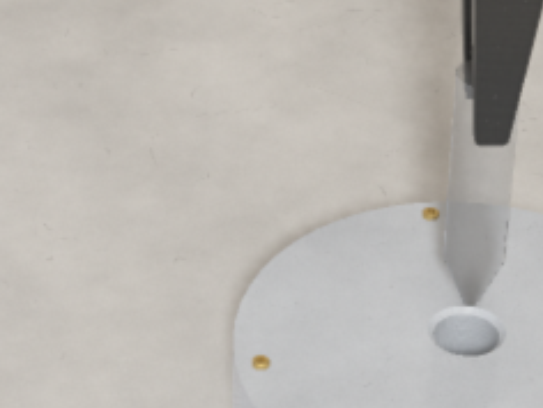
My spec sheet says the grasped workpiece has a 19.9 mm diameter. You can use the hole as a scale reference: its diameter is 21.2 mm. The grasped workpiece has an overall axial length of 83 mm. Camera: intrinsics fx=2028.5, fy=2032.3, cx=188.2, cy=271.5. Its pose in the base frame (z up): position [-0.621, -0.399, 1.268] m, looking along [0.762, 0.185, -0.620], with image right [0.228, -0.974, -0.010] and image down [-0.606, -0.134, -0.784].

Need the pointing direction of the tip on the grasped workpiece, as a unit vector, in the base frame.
[-0.09, -0.02, -1.00]
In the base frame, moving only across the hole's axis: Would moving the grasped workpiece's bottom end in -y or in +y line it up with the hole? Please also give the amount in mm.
-y, 0.5 mm
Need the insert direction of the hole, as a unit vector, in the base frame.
[0.00, 0.00, -1.00]
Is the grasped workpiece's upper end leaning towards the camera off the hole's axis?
No
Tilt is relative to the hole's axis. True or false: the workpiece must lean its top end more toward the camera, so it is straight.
True
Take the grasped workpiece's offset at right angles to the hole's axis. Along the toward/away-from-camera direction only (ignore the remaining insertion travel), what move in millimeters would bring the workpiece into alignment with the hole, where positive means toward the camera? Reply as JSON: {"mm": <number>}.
{"mm": 14.1}
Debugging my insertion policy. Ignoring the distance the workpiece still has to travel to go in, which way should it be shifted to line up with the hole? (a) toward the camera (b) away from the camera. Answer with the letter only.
a
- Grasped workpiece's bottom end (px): [470, 302]
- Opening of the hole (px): [466, 330]
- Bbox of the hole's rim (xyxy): [433, 309, 499, 352]
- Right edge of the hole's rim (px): [499, 334]
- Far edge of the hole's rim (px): [468, 309]
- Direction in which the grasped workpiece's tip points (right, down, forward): [0.01, 0.84, 0.55]
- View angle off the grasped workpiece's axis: 56°
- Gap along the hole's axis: 0.4 mm
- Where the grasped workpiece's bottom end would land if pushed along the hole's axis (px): [470, 303]
